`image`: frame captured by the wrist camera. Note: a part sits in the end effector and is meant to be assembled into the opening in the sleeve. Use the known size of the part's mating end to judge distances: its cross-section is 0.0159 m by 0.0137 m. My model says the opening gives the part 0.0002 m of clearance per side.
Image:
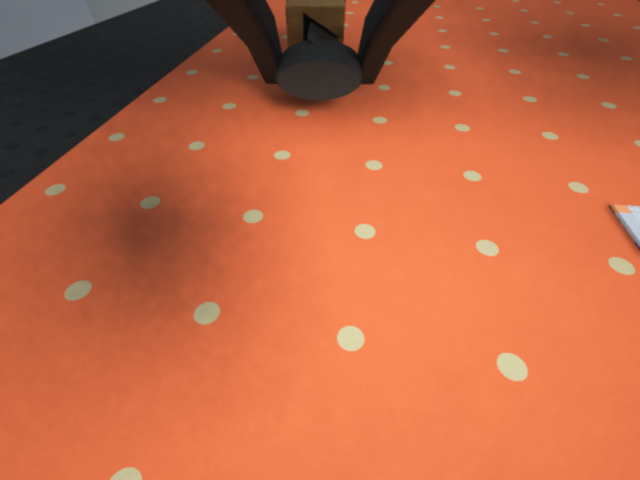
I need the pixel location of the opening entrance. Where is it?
x=315, y=37
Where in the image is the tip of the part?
x=321, y=42
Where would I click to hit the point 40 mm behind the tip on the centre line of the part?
x=318, y=77
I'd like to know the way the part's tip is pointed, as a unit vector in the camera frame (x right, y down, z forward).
[0.03, -0.73, 0.68]
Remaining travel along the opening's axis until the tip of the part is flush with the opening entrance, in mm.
1.0 mm
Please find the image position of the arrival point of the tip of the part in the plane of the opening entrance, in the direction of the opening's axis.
x=321, y=42
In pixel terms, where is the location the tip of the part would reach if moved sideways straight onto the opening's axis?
x=315, y=37
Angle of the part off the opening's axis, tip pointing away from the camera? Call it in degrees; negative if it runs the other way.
1
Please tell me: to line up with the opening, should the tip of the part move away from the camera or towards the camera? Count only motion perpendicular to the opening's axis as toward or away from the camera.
Towards
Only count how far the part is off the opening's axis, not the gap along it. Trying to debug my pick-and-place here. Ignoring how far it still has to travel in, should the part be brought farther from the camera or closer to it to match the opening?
Closer
